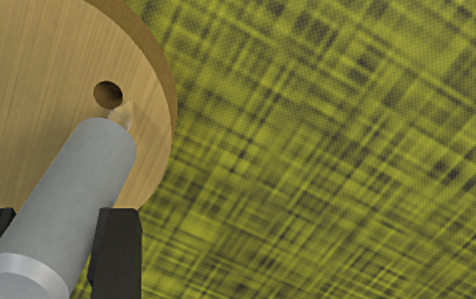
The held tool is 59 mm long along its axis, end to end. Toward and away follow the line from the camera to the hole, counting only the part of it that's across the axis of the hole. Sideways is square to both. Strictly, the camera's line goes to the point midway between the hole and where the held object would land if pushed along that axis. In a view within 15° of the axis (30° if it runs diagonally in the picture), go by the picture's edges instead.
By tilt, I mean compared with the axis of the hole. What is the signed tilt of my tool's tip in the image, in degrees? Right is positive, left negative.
3°
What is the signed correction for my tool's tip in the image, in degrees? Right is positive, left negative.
-3°
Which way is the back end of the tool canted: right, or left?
It's canted left.
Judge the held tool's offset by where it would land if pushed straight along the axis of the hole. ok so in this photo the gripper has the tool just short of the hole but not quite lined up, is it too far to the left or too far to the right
too far to the right
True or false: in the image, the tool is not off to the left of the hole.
True
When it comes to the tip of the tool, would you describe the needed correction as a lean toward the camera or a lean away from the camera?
Away
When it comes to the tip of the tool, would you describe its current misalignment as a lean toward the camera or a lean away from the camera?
Toward
